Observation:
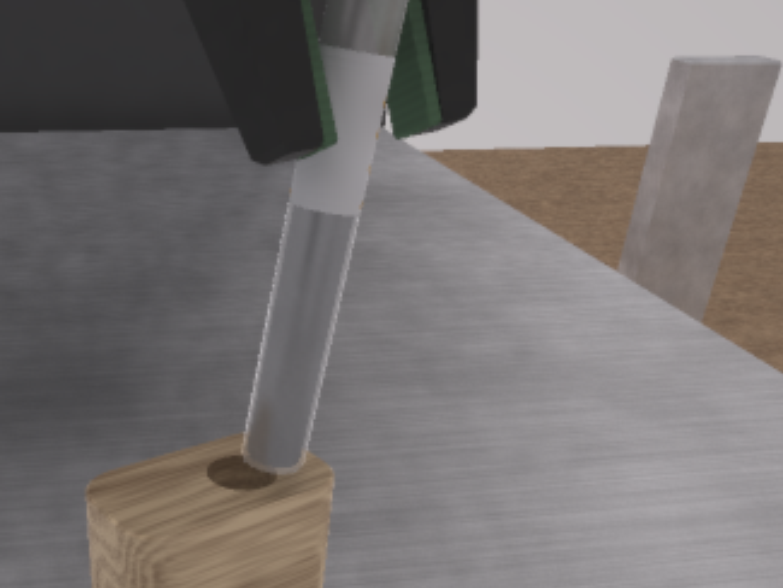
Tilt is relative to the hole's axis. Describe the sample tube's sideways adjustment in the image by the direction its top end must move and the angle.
Left, 8°
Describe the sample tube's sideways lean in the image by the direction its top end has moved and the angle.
Right, 8°
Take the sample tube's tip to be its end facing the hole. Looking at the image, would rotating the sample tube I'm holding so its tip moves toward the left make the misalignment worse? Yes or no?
Yes
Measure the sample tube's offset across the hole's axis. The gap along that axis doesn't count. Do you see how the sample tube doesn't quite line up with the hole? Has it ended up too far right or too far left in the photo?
It's ended up too far right.
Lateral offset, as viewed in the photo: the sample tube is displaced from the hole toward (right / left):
Right
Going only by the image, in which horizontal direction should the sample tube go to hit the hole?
Leftward
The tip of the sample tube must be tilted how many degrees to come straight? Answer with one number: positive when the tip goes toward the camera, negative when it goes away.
-6°
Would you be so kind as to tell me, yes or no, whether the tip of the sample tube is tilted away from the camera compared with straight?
No
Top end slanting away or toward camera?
away
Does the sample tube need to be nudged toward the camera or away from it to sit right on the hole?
Away from it
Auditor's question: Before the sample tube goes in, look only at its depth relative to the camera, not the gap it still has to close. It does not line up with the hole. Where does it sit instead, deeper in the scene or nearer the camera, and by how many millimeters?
Nearer the camera, 2 mm
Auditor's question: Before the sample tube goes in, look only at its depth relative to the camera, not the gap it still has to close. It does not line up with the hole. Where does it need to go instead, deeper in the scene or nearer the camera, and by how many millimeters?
Deeper in the scene, 2 mm
